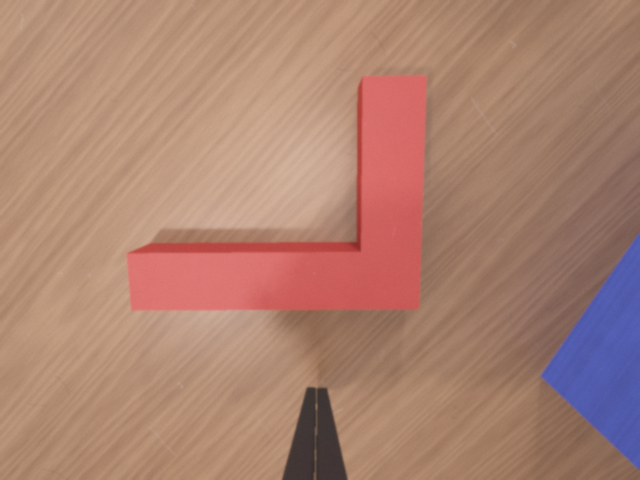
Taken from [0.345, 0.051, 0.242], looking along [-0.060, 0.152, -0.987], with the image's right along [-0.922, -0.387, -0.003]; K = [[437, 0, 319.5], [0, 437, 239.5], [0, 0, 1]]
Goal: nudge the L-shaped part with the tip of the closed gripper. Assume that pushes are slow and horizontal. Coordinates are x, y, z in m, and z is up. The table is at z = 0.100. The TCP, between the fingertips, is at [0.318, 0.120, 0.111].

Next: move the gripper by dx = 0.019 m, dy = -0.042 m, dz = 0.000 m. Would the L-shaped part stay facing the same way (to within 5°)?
Yes.

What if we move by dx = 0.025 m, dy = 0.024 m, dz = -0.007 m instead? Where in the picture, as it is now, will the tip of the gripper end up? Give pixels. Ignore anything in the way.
[222, 420]
